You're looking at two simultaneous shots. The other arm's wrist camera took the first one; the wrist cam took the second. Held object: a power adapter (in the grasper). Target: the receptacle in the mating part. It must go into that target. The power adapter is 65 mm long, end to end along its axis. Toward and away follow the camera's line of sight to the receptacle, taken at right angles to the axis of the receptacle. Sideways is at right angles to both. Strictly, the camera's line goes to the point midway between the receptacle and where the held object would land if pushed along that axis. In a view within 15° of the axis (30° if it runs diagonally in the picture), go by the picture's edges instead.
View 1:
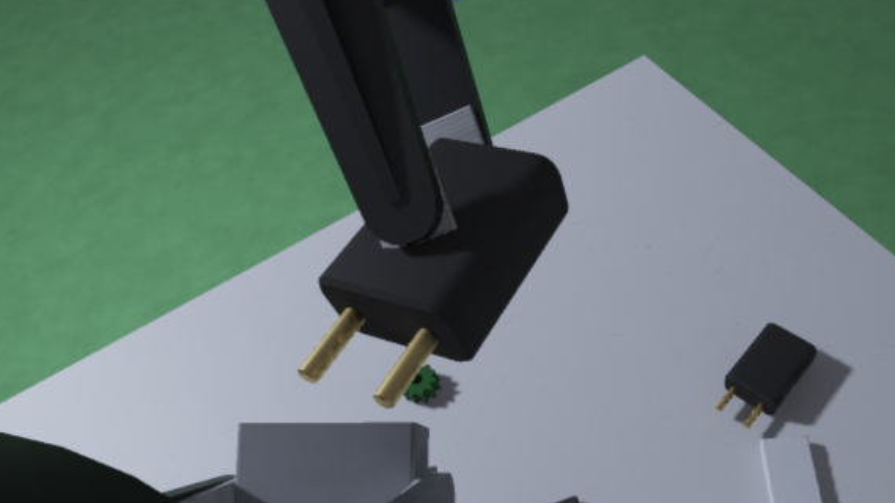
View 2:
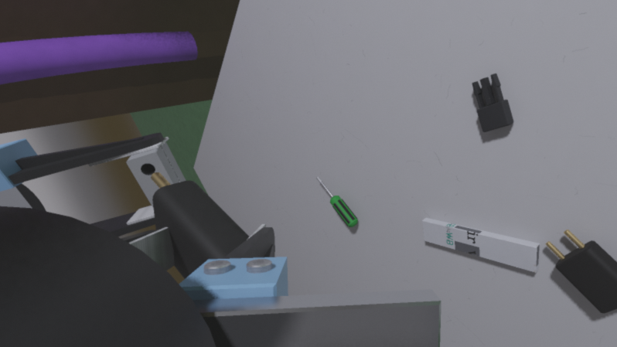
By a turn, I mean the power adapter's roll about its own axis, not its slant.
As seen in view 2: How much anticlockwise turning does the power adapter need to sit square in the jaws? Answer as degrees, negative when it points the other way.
16.7
